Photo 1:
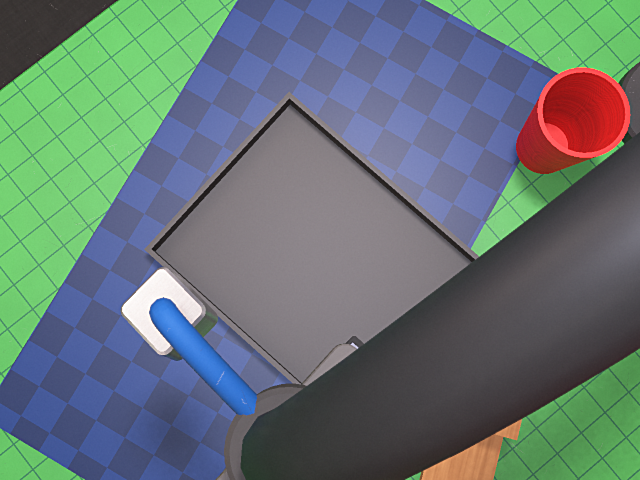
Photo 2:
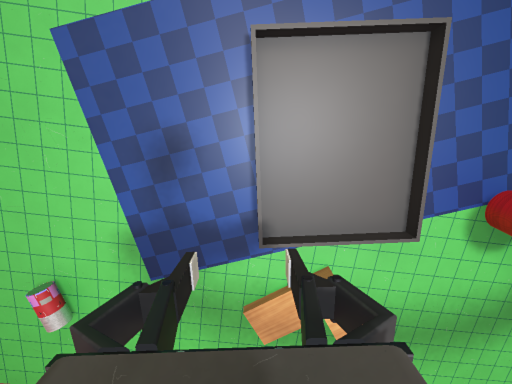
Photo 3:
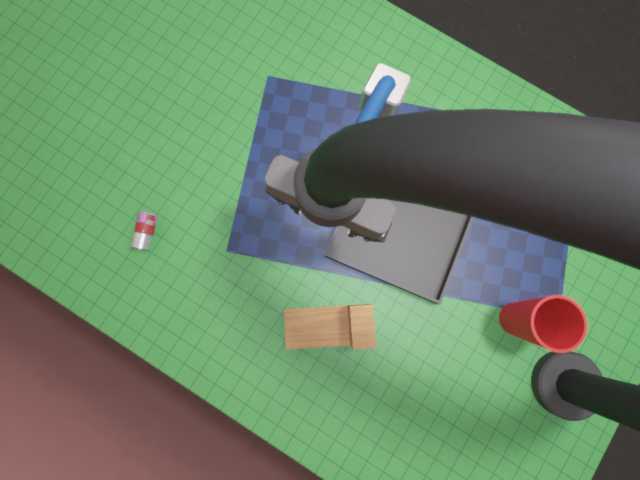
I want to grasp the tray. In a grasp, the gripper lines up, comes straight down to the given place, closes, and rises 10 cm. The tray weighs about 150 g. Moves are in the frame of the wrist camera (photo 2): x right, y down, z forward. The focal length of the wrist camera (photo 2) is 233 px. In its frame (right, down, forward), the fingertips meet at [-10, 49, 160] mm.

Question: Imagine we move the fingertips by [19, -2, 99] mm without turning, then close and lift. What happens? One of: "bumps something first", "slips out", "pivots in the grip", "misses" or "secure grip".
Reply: bumps something first
